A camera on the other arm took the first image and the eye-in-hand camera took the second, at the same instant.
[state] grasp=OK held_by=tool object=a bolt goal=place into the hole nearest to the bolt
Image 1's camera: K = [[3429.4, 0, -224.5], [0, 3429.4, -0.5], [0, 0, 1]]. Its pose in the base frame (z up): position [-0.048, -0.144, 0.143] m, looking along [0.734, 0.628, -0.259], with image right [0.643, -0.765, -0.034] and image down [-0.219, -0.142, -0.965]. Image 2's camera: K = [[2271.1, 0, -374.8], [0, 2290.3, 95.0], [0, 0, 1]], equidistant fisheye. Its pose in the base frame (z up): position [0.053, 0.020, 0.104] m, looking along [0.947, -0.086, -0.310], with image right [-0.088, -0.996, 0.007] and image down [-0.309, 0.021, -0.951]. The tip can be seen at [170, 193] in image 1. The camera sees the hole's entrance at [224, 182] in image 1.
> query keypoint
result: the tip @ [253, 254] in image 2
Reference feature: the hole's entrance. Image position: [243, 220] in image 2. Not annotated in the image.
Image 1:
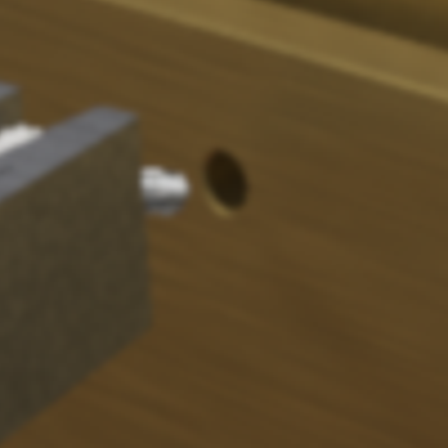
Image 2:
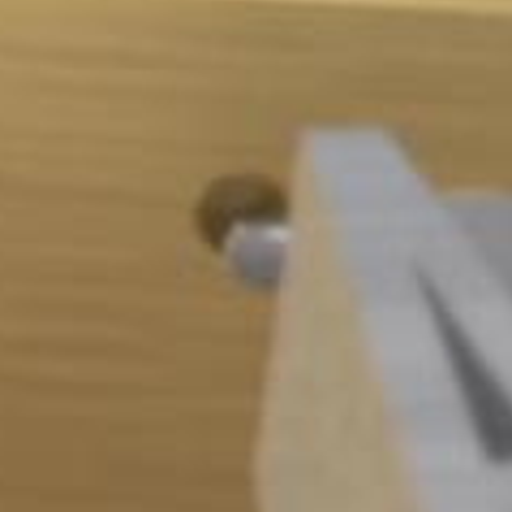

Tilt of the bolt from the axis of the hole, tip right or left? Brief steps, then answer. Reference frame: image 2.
Tip at [253, 254]
10 mm back along its center line: [357, 269]
If it were straight, that would be at [274, 344]
The difference has a component of 97.3 px right
At about 24.03 px/mm, that's 97.3 / 24.03 = 4.0 mm
Its rear end leans asin(4.0 / 10) = 24° that way, so its tip points left
So: Left

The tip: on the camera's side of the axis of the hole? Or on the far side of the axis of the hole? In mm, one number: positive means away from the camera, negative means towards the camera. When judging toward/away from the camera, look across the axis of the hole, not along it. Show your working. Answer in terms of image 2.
Image 2: tip at [253, 254], hole at [243, 220]
Image 1: tip at [170, 193], hole at [224, 182]
Let g be the gap along the axis, d the offset away from image 2's camera, and s the offset to the right in image 2
s ≈ 0.1 mm
In image 2 it looks 1.6 mm out along the axis: 0.37 g + 0.93 d = 1.6
In image 1 it looks 3.8 mm out along the axis: 0.77 g + 0.06 d - 0.64 s = 3.8
Solving: g = 5.0 mm, d = -0.3 mm
So: -0.3

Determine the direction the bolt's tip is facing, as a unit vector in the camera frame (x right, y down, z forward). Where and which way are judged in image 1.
[0.55, 0.08, 0.83]

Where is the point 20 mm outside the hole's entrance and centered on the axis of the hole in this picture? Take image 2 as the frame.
[285, 403]

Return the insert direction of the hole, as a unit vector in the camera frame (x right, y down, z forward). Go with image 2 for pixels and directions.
[0.17, -0.30, 0.94]

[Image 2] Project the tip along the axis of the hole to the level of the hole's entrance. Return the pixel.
[244, 214]

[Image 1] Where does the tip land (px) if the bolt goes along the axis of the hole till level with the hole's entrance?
[224, 178]
